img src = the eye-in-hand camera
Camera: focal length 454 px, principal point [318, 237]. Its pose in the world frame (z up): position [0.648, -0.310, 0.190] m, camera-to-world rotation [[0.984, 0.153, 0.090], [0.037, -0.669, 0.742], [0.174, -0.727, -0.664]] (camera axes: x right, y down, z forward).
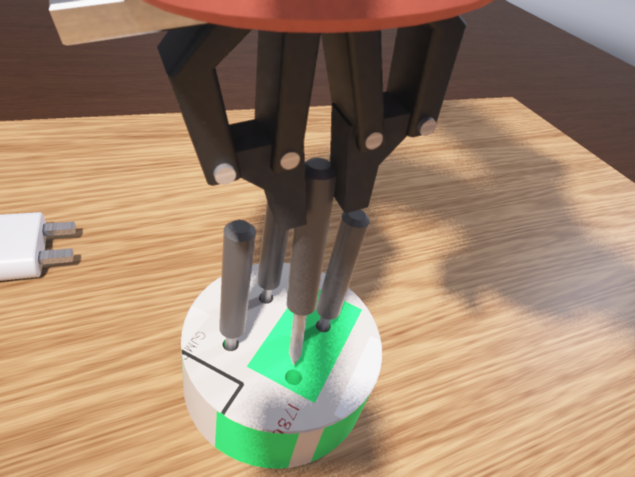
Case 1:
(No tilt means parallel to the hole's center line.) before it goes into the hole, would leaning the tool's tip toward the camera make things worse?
yes
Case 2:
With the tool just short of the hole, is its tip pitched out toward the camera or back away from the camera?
Out toward the camera
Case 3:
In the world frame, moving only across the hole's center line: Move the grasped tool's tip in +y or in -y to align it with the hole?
+y
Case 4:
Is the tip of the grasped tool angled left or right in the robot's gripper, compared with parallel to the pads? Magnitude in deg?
Left, 9°
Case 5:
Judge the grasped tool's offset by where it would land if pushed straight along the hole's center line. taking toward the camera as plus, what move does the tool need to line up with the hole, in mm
-0.9 mm
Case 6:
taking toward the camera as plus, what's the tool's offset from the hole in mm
+0.9 mm
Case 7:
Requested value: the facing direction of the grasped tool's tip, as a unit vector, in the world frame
[0.07, -0.06, -1.00]
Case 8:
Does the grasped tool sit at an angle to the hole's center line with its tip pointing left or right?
Right
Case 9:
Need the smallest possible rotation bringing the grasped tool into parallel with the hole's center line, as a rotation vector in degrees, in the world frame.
[4, 4, 0]
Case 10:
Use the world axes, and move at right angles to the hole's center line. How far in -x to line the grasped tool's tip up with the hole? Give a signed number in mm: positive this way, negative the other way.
-1.3
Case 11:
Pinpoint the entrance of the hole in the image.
[293, 377]
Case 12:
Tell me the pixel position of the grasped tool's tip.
[293, 364]
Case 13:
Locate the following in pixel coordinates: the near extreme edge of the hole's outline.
[291, 384]
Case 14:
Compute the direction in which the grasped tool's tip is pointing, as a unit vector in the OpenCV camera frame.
[-0.11, 0.78, 0.62]
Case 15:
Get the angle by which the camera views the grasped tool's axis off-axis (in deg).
36°
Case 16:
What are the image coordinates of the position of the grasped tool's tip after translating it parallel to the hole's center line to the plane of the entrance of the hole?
[290, 378]
